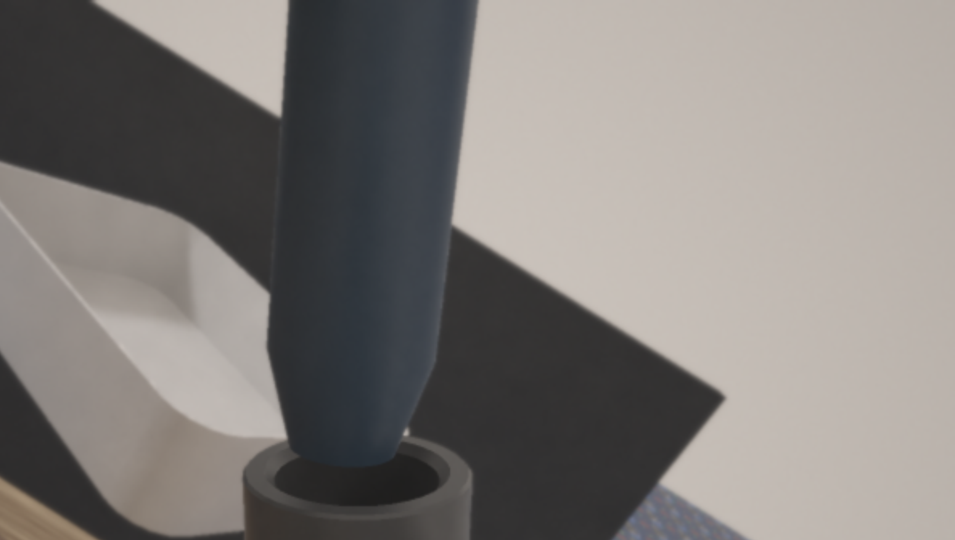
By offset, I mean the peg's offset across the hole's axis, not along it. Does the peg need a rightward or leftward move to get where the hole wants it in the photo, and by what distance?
Rightward, 1.8 mm
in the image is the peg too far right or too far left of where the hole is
too far left
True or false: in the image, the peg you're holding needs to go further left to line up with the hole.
False
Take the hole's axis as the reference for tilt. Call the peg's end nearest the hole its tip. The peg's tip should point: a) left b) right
b
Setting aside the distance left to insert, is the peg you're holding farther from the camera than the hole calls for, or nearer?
Nearer
